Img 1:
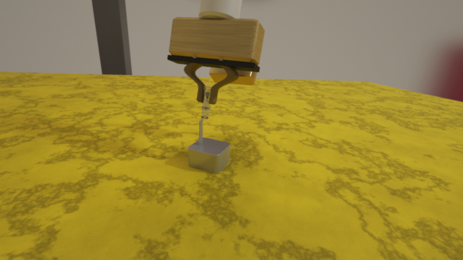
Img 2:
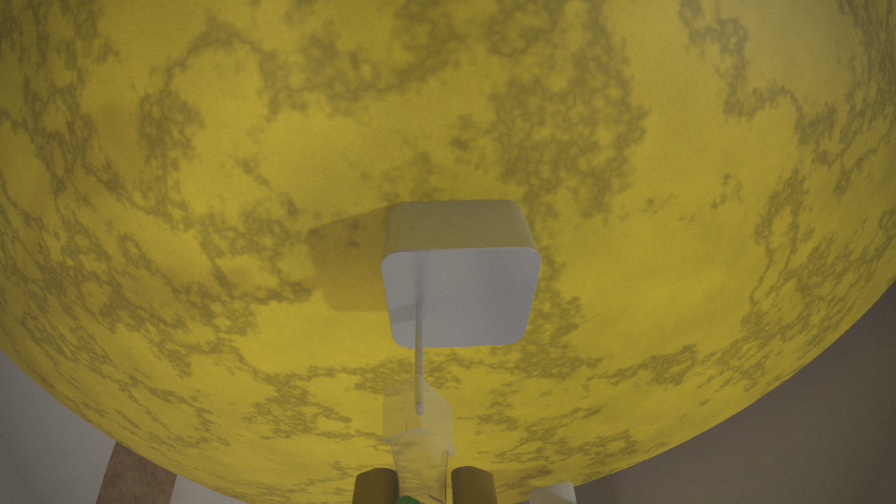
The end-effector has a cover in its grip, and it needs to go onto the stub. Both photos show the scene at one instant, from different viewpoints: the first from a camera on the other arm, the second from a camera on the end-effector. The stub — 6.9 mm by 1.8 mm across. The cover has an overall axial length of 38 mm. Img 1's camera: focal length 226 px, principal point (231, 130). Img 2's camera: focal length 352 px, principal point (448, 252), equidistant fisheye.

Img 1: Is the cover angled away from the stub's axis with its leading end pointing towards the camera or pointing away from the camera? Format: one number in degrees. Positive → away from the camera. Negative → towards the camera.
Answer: -4.7

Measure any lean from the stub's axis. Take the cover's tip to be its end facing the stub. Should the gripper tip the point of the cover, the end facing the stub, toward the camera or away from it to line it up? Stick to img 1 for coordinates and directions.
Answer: Away from it

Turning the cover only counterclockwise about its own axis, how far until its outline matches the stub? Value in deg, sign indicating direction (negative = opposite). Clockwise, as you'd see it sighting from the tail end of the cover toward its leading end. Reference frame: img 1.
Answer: -26.9

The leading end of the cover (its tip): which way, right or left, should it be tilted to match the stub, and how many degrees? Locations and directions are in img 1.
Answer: Right, 5.0°

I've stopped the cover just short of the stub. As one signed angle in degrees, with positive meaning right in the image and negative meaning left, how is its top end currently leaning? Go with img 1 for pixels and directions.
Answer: 5.0°

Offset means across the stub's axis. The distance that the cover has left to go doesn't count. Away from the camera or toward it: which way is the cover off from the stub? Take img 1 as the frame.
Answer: away

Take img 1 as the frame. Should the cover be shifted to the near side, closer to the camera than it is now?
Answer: Yes

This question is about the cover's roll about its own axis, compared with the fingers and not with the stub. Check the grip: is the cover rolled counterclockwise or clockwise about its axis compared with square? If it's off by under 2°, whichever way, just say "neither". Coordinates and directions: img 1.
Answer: Counterclockwise
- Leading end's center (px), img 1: (204, 117)
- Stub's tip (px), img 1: (201, 120)
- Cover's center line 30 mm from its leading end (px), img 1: (207, 93)
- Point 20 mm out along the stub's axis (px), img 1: (201, 104)
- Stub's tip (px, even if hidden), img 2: (419, 410)
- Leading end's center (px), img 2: (418, 396)
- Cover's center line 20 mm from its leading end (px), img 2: (421, 484)
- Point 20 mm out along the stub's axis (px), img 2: (419, 492)
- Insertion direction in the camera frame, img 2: [-0.05, -0.61, 0.79]
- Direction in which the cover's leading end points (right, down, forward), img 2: [-0.08, -0.52, 0.85]
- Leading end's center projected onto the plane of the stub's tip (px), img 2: (418, 392)
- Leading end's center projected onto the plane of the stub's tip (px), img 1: (204, 118)

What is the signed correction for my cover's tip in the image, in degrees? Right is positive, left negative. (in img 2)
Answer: 1.6°

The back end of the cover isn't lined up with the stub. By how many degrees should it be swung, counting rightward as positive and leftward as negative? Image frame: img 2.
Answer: -1.6°

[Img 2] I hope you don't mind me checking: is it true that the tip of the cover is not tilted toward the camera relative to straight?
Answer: Yes

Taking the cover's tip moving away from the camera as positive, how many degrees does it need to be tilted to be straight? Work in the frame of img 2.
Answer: -6.7°
